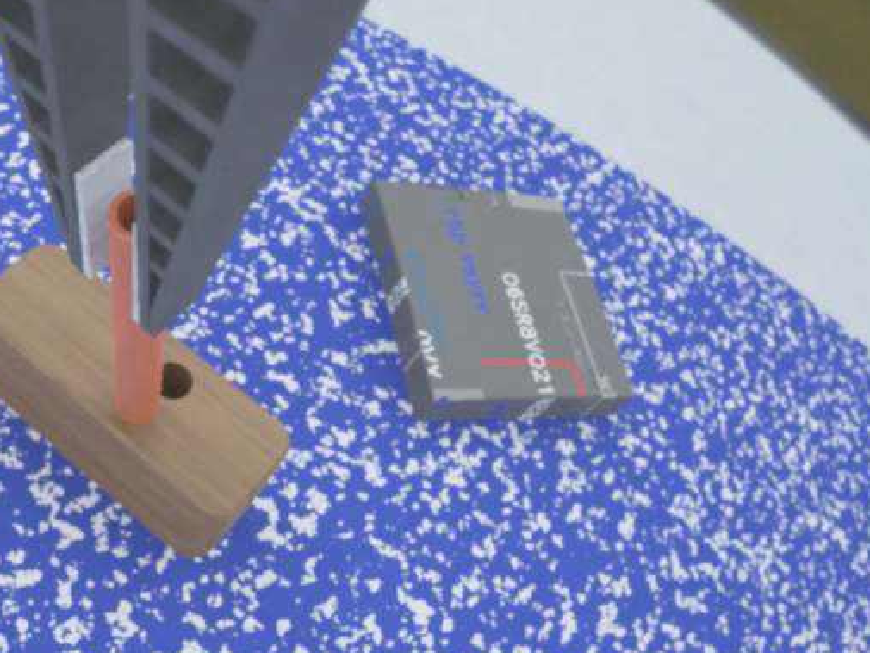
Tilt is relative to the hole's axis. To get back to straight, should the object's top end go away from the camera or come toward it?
Away
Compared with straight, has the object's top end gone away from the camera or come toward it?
Toward
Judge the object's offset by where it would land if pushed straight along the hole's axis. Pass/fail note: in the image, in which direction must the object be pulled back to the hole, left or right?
Right
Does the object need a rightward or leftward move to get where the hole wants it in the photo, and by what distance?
Rightward, 6.2 mm
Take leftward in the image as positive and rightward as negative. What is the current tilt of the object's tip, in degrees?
-5°
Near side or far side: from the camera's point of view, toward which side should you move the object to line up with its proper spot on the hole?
Far side
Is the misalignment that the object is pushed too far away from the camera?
No
